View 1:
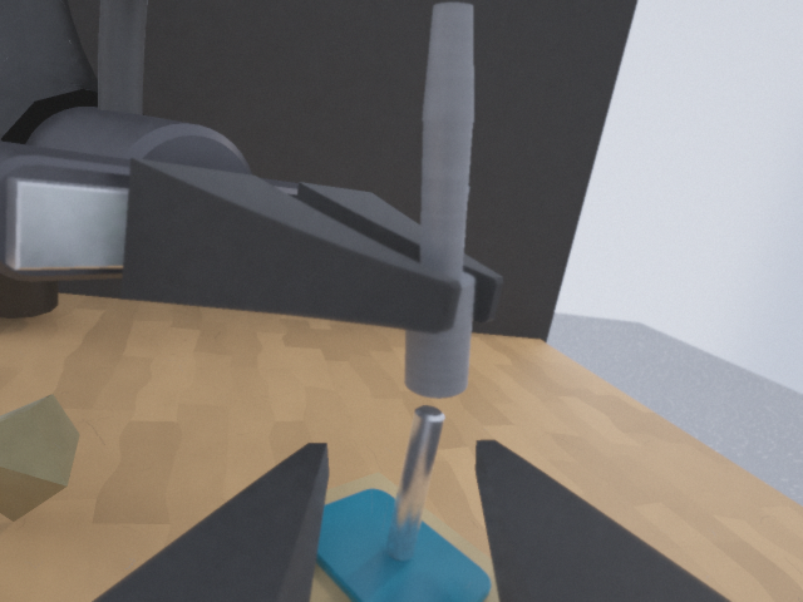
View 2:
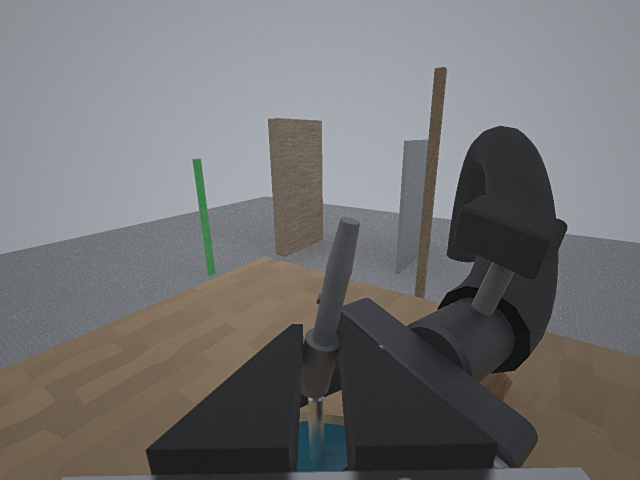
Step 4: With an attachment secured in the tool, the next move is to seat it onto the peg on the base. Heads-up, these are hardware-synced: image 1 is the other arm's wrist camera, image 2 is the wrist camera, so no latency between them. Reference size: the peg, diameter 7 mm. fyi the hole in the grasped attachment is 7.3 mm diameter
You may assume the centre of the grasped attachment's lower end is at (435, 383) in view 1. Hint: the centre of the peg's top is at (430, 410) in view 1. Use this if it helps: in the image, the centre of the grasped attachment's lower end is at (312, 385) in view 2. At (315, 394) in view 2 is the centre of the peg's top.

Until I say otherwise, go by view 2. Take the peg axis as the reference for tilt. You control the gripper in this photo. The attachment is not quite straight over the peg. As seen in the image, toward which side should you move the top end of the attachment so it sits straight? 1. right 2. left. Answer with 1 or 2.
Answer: 2

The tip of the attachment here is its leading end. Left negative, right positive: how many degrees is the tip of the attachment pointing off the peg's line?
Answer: -11°

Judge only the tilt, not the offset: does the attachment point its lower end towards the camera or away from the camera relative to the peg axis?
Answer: away

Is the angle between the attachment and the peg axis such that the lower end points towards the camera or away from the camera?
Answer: away

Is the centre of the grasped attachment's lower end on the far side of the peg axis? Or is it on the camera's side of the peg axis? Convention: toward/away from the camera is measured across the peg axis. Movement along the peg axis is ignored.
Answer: camera's side
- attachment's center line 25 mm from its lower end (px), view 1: (440, 276)
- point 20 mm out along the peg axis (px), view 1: (449, 325)
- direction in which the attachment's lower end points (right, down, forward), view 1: [-0.02, 0.94, 0.34]
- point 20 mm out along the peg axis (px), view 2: (314, 355)
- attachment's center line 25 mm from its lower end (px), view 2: (323, 337)
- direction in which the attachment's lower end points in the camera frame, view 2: [-0.18, 0.91, 0.37]
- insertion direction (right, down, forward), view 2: [0.01, 0.95, 0.31]
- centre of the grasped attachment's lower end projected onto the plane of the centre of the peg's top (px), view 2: (312, 396)
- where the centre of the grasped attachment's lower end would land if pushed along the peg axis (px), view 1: (430, 407)

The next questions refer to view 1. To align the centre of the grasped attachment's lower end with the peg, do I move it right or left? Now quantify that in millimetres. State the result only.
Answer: 0 mm

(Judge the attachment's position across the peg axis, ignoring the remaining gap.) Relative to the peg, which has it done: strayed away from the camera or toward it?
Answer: away

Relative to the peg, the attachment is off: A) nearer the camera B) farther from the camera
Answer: B

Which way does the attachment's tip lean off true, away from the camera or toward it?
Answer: Away

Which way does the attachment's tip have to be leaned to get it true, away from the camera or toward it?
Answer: Toward
